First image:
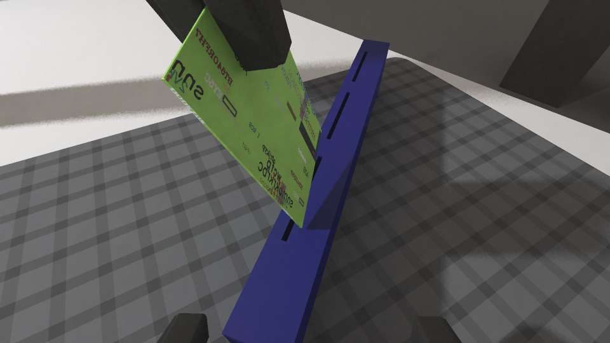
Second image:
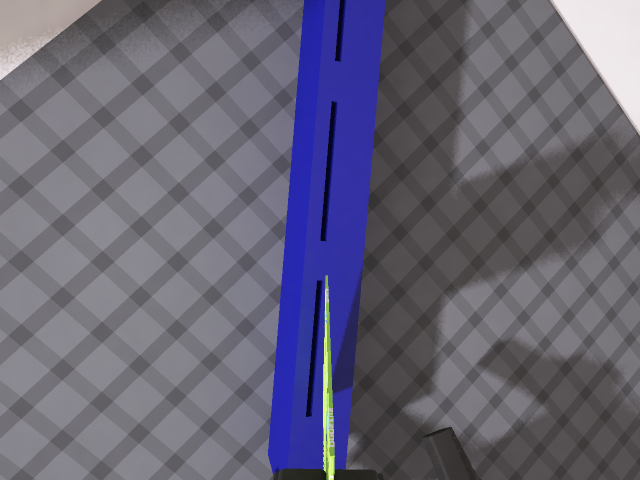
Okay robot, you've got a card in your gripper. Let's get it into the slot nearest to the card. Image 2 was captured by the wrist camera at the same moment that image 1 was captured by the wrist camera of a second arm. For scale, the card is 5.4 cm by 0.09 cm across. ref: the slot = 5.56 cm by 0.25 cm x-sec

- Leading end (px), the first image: (312, 175)
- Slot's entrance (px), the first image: (304, 193)
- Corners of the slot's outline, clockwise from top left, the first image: (318, 155), (322, 156), (286, 241), (281, 239)
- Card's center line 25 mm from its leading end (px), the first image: (295, 146)
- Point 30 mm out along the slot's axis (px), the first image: (305, 149)
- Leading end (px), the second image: (325, 340)
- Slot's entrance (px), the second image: (314, 348)
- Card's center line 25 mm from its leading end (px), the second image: (326, 379)
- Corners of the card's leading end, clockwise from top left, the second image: (325, 278), (327, 279), (325, 396), (323, 396)
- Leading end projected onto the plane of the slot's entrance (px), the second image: (319, 335)
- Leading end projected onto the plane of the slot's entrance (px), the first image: (311, 185)
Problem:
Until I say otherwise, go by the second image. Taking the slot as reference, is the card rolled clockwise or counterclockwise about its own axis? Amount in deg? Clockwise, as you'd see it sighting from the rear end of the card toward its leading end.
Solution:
6° counterclockwise
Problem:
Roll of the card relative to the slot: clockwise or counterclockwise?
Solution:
Counterclockwise
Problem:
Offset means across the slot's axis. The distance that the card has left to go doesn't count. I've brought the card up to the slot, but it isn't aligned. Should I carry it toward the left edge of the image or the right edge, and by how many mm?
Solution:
The left edge, 2.3 mm
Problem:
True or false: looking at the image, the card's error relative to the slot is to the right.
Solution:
True
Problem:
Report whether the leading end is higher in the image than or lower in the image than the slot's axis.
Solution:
Higher
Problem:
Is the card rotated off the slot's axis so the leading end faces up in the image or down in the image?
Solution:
Up
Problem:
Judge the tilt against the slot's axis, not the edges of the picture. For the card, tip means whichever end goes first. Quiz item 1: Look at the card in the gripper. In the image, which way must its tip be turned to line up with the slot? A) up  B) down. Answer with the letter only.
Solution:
B
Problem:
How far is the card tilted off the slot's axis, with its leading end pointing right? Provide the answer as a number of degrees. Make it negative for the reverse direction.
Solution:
14
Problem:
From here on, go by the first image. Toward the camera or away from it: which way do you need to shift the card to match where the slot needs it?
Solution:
Toward
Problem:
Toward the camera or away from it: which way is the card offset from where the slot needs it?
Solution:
Away
